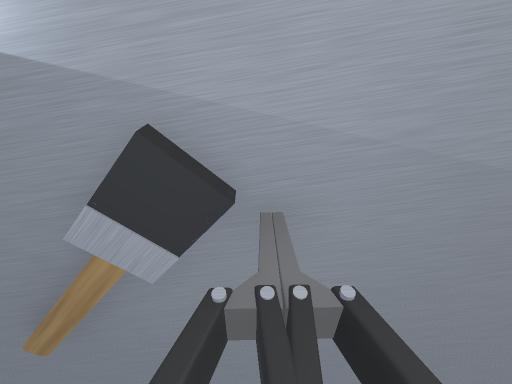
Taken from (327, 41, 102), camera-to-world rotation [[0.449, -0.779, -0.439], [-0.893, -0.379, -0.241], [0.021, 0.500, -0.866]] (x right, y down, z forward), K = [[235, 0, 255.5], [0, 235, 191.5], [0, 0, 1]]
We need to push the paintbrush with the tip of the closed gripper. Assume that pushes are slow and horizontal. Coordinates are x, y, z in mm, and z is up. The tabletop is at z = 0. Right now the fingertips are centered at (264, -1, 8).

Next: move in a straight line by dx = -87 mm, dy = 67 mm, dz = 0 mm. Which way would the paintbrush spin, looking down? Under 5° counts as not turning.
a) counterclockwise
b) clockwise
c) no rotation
c

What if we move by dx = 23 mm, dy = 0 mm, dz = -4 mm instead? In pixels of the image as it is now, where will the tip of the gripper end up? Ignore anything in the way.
(293, 186)
